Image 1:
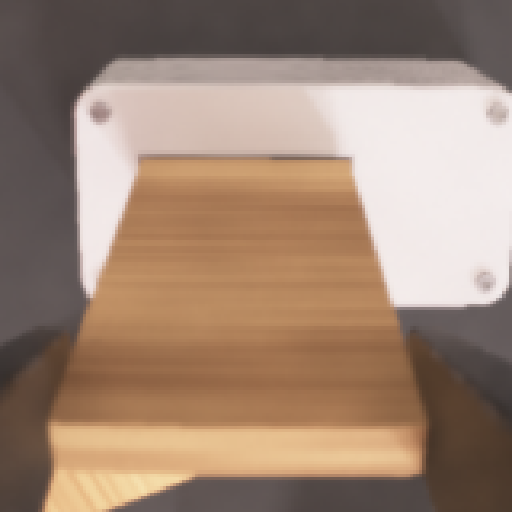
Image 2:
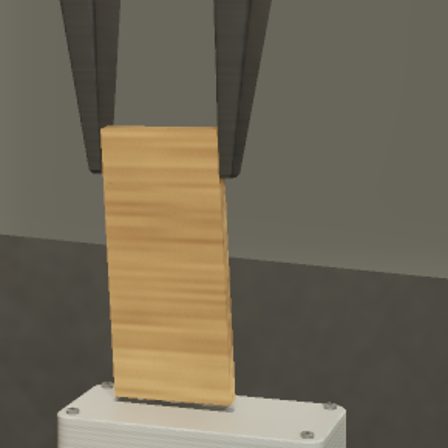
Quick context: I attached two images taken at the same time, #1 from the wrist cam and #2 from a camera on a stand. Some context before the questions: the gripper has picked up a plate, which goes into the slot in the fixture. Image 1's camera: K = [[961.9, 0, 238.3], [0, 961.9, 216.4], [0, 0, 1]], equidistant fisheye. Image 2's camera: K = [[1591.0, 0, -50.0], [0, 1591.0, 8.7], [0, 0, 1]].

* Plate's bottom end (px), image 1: (245, 174)
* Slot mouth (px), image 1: (245, 174)
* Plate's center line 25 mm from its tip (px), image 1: (244, 218)
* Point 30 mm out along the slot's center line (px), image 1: (246, 217)
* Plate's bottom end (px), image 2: (174, 398)
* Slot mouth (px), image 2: (174, 403)
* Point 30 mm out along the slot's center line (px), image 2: (173, 319)
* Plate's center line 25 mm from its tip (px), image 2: (171, 329)
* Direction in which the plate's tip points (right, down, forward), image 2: [0.06, 1.00, 0.07]
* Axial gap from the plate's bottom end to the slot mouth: 1.7 mm
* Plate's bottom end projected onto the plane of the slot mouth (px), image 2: (174, 403)
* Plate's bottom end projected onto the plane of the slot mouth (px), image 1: (245, 172)

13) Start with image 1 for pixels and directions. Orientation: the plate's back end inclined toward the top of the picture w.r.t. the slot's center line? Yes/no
No

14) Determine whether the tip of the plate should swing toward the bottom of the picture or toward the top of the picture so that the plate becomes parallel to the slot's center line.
Down

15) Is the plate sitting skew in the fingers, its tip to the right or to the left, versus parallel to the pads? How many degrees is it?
1 degree right

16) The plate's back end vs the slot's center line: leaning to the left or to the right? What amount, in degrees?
1 degree left

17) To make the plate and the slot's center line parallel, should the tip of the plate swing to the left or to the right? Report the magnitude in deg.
1 degree left

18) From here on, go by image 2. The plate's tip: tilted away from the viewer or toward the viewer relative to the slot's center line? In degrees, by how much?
3 degrees away

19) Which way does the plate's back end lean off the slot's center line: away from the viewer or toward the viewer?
Toward
